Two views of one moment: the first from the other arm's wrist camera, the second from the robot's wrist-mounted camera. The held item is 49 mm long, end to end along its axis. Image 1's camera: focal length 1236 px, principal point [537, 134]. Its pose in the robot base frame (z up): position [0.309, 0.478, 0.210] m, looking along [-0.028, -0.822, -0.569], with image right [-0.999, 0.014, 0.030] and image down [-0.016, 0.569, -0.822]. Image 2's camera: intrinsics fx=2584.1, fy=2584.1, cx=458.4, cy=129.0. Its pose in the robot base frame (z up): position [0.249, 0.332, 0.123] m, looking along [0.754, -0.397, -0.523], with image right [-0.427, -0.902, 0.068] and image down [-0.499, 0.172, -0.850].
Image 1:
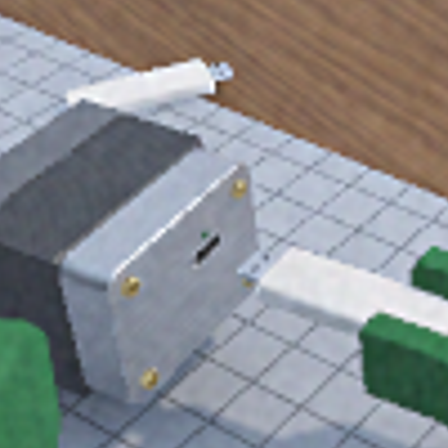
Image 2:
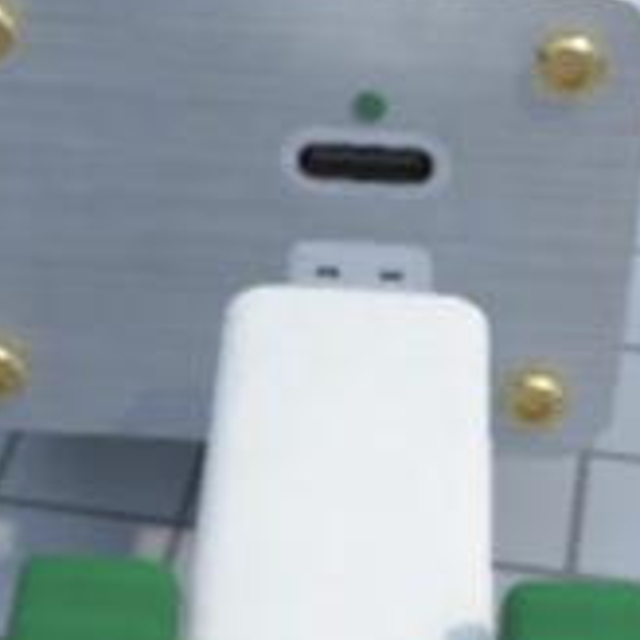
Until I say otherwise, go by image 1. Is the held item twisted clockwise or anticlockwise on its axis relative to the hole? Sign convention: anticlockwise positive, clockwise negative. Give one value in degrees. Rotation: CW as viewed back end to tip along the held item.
0

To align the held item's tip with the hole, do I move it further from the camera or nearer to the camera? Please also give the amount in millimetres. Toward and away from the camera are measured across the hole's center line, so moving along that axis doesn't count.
0.0 mm
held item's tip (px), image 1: [247, 263]
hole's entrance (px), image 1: [207, 249]
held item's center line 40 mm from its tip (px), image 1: [414, 322]
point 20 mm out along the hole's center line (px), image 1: [285, 277]
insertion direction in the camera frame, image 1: [-0.91, -0.26, 0.33]
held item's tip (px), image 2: [360, 259]
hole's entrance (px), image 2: [365, 163]
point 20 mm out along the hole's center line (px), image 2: [354, 357]
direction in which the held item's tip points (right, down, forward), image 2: [0.00, -0.52, 0.85]
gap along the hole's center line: 10.5 mm
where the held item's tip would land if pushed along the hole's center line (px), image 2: [365, 163]
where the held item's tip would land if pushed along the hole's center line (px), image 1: [207, 249]
